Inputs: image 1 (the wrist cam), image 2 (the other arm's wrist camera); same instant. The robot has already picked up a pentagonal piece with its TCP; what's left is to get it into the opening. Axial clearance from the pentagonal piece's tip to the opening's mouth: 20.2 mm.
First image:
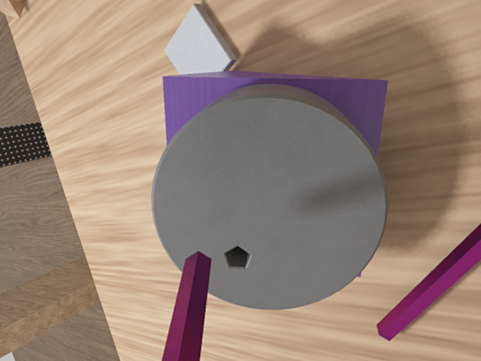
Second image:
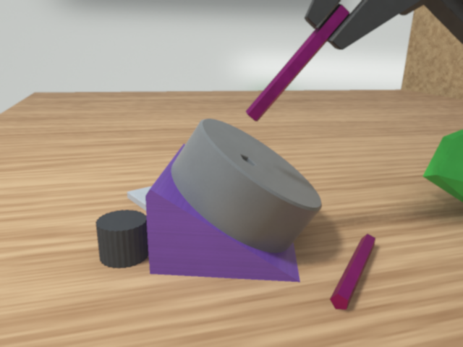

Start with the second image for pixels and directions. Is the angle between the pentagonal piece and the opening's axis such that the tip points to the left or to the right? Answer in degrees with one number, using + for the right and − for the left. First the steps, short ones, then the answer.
Tip at (251, 116)
50 mm back along its center line: (311, 47)
If it were straight, that would be at (303, 40)
The difference has a component of 10.0 px to the right
At about 1.85 px/mm, that's 10.0 / 1.85 = 5.4 mm
Its rear end leans asin(5.4 / 50) = 6° that way, so its tip points to the left
So: -6
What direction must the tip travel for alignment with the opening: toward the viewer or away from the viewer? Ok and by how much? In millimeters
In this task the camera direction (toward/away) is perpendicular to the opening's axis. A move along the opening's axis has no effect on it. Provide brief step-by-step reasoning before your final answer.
The second image: tip at (251, 116), opening at (248, 160)
The first image: tip at (198, 262), opening at (237, 258)
Let g be the gap along the axis, d the offset away from the second image's camera, and s the offset to the right in the second image
s ≈ -12.9 mm
In the second image it looks 21.5 mm out along the axis: 0.97 g + 0.25 d + 0.01 s = 21.5
In the first image it looks 4.2 mm out along the axis: 0.53 g - 0.84 d - 0.04 s = 4.2
Solving: g = 20.2 mm, d = 8.3 mm
So: Toward, 8.3 mm
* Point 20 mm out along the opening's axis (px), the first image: (231, 287)
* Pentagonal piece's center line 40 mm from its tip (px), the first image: (183, 349)
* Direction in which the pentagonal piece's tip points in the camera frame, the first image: [-0.01, -0.35, 0.94]
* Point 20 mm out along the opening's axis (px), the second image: (268, 132)
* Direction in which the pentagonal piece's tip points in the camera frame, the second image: [-0.64, 0.71, 0.29]
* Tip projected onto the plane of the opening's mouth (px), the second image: (232, 144)
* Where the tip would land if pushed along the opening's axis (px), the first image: (208, 235)
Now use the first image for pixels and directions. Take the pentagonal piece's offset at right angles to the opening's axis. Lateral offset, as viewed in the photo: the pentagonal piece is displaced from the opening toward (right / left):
Left
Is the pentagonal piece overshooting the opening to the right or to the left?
left
